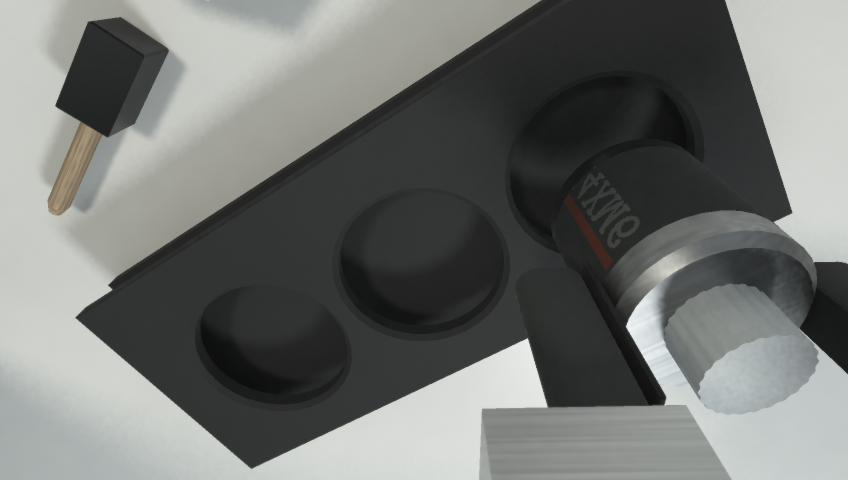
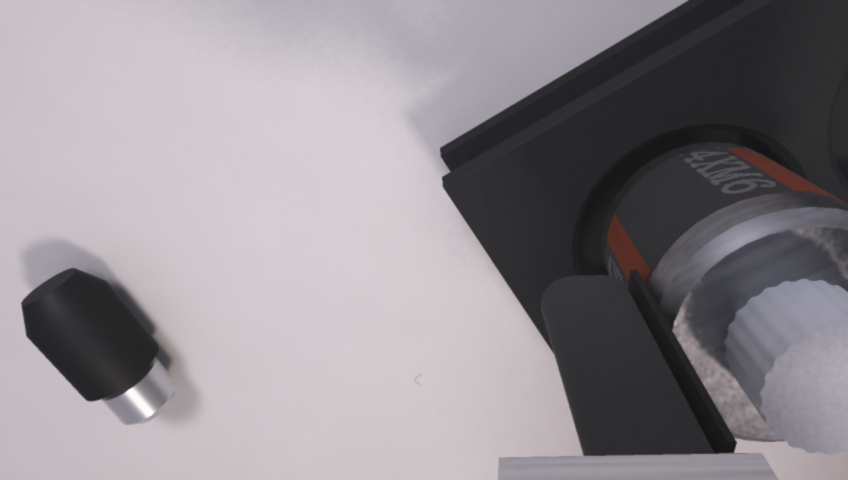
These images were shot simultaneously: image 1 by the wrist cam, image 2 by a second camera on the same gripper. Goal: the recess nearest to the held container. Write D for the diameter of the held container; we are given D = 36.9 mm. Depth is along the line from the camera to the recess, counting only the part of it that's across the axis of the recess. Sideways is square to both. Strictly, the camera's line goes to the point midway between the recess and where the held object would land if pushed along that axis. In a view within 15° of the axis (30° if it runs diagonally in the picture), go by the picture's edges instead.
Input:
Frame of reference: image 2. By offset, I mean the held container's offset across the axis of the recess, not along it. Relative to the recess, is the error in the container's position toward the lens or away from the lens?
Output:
Toward the lens

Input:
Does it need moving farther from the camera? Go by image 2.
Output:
Yes.

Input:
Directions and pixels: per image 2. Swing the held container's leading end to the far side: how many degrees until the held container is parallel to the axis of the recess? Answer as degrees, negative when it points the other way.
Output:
-7.3

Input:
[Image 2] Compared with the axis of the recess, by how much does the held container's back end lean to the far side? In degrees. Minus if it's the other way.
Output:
-7.3
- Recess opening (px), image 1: [603, 172]
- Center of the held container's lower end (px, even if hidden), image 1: [623, 206]
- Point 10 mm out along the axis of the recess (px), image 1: [616, 187]
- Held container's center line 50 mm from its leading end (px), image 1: [744, 361]
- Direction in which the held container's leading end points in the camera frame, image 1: [-0.07, -0.56, 0.83]
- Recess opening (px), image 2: [690, 238]
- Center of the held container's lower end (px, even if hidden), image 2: [696, 233]
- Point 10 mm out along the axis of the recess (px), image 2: [709, 261]
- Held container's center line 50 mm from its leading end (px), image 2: [826, 375]
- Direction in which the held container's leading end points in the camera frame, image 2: [0.06, -0.36, 0.93]
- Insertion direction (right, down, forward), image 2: [0.00, -0.46, 0.89]
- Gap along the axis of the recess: 8.6 mm
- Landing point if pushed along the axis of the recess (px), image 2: [680, 214]
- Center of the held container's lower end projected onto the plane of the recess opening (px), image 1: [611, 193]
